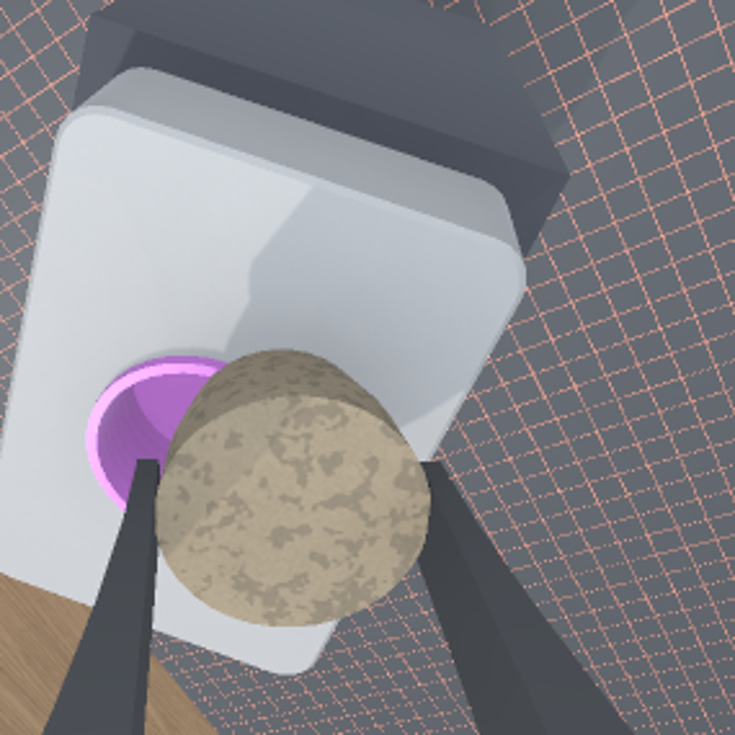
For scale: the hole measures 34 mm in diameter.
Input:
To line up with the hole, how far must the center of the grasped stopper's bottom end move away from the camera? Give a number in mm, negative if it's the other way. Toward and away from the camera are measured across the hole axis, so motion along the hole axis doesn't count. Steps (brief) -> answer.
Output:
Leading end at (277, 433), hole at (194, 459)
Gap along the axis ≈ 4.6 mm
Pushed straight in, it lands at (281, 416)
Its miss has a component of 65.6 px toward the camera
Scale that way ≈ 4.91 px/mm
Offset = 65.6 / 4.91 = 13.4 mm
So: 13.4
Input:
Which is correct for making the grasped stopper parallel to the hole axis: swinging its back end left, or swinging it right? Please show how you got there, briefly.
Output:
Leading end at (277, 433)
20 mm back along its center line: (290, 509)
If it were straight, that would be at (259, 523)
The difference has a component of 25.9 px right
At about 7.71 px/mm, that's 25.9 / 7.71 = 3.4 mm
Its back end leans asin(3.4 / 20) = 10° that way, so its leading end points left
So: left
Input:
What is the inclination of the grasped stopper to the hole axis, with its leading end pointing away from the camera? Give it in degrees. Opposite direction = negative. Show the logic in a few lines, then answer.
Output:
Leading end at (277, 433)
20 mm back along its center line: (290, 509)
If it were straight, that would be at (259, 523)
The difference has a component of 19.0 px toward the camera
At about 5.74 px/mm, that's 19.0 / 5.74 = 3.3 mm
Its back end leans asin(3.3 / 20) = 9° that way, so its leading end points away from the camera
So: 9
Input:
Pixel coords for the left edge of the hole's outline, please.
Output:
(97, 431)
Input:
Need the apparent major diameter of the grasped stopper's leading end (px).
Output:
185 px
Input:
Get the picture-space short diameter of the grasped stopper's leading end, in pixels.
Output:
160 px
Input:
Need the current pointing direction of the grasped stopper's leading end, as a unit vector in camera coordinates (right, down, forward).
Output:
[0.01, -0.39, 0.92]
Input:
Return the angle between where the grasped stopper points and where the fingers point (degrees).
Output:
0°
